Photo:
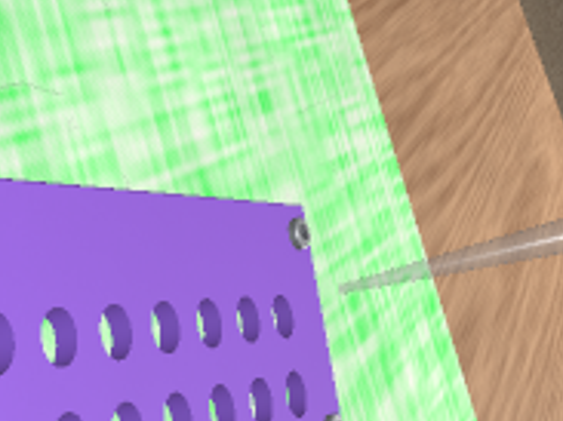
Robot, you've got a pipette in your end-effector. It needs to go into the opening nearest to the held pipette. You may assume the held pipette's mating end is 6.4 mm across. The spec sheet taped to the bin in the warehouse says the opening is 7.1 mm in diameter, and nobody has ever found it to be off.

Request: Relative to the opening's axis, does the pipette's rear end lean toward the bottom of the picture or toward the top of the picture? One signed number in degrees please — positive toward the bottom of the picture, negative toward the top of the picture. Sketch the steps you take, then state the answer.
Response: Tip at [339, 289]
30 mm back along its center line: [527, 244]
If it were straight, that would be at [520, 238]
The difference has a component of 7.5 px toward the bottom of the picture
At about 7.04 px/mm, that's 7.5 / 7.04 = 1.1 mm
Its rear end leans asin(1.1 / 30) = 2° that way, so its tip points toward the top of the picture
So: 2
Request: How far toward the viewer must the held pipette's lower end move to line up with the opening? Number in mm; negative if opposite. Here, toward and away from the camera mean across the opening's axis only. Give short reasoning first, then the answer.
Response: Tip at [339, 289], opening at [248, 319]
Gap along the axis ≈ 15.9 mm
Pushed straight in, it lands at [248, 315]
Its miss has a component of 0.9 px away from the viewer
Scale that way ≈ 3.06 px/mm
Offset = 0.9 / 3.06 = 0.3 mm
So: 0.3
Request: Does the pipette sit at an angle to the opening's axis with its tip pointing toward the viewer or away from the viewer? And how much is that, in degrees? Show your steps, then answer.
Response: If it were straight, the pipette would be seen about 66° from end-on
It's seen about 75° from end-on
Its rear end leans 75 - 66 = 9° away from the viewer, so its tip points toward the viewer
So: Toward, 9 deg
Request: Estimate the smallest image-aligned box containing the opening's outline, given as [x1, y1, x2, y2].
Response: [237, 296, 259, 343]
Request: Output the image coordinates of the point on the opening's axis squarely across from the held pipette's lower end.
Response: [339, 294]
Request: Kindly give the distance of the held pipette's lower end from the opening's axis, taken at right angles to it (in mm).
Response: 0.7 mm
